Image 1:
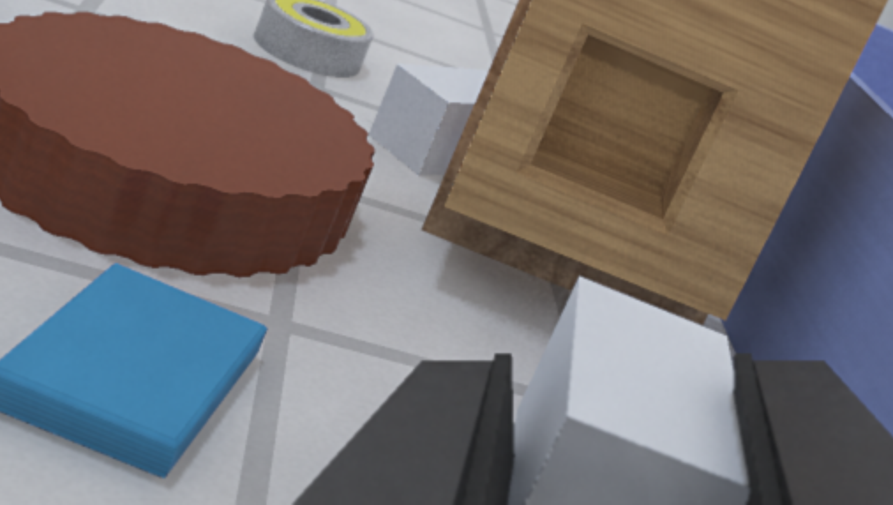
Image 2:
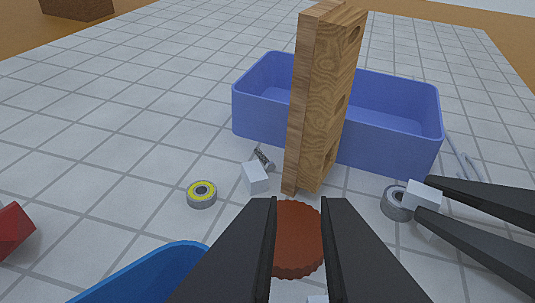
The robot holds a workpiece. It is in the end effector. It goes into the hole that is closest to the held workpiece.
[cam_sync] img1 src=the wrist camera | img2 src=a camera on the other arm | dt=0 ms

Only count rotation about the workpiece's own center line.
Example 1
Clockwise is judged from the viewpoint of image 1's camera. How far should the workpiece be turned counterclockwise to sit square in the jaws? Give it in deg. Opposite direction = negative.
23.8
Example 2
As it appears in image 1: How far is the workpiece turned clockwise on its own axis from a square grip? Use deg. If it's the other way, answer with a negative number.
23.8
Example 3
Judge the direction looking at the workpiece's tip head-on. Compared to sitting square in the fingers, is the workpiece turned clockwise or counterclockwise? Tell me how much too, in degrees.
Counterclockwise, 23.8 degrees
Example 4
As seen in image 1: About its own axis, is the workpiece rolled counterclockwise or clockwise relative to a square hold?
Clockwise
